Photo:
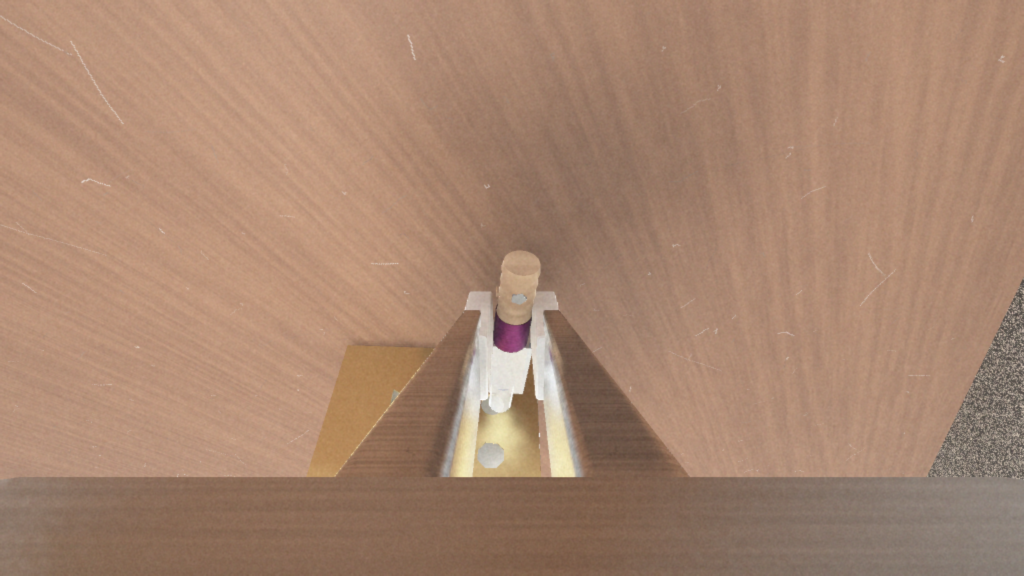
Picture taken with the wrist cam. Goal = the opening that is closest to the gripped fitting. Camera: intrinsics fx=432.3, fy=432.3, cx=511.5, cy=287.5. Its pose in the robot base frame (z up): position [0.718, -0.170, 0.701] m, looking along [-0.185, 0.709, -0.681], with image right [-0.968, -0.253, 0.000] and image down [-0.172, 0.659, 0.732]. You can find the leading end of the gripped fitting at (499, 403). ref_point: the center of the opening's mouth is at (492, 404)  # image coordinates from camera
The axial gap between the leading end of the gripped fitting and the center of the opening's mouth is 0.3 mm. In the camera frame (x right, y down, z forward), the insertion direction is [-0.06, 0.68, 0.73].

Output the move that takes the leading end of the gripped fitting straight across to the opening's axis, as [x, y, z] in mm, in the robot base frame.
[3.0, 0.6, 0.1]
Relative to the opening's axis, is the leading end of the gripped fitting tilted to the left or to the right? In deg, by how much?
left, 2°
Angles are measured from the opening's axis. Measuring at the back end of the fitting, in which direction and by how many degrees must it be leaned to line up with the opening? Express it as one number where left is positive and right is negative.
+2°
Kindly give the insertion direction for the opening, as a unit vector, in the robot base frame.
[-0.19, 0.98, 0.00]
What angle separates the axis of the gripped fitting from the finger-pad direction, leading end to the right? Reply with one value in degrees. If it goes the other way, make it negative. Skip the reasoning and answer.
-6
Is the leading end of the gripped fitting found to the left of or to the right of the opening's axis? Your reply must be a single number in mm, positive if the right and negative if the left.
3.1
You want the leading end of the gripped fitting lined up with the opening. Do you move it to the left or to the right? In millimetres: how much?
left, 3.1 mm
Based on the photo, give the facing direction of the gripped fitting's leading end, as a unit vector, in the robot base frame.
[-0.16, 0.99, 0.02]
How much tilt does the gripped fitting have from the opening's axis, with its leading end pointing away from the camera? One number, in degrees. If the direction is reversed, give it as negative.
-1
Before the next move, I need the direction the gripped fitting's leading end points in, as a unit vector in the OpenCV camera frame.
[-0.10, 0.69, 0.72]
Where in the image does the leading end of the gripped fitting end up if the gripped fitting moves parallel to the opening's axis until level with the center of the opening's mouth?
(499, 404)
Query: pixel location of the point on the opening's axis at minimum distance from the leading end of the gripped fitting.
(492, 403)
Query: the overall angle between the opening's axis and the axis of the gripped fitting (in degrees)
2°
